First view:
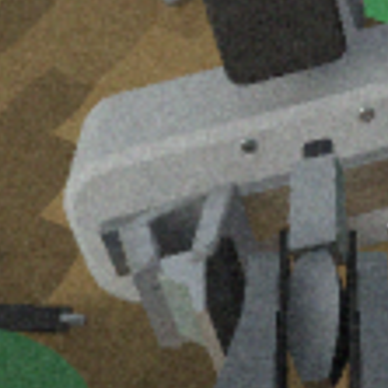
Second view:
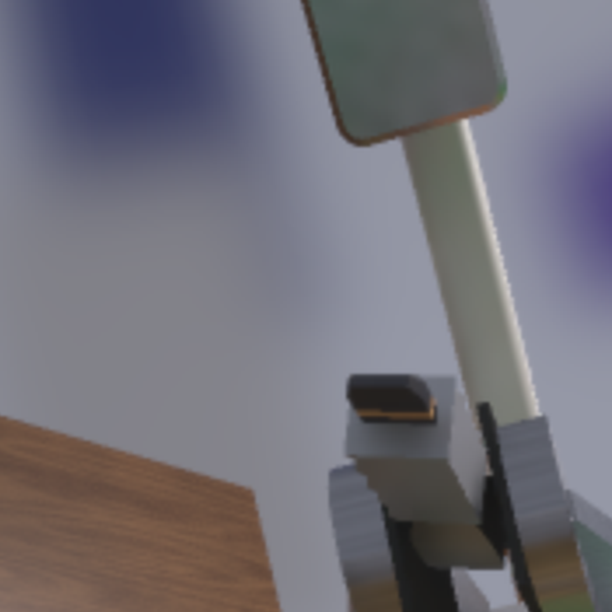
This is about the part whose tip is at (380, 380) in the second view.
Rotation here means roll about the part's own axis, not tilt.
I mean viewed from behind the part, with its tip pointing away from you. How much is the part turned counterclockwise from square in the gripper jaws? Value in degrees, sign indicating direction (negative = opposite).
17
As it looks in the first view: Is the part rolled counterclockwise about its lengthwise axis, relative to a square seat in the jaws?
yes
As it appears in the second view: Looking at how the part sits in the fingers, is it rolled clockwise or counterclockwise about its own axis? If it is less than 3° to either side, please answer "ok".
clockwise
